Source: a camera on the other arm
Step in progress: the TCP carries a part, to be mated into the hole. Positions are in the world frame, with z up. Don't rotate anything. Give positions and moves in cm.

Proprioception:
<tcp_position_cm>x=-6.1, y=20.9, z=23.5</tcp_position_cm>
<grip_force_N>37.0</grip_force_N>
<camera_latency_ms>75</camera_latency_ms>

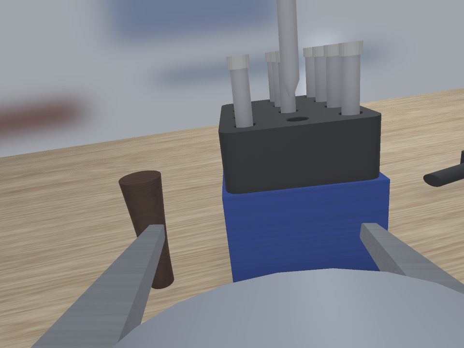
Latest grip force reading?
37.0 N

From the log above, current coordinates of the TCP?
x=-6.1, y=20.9, z=23.5
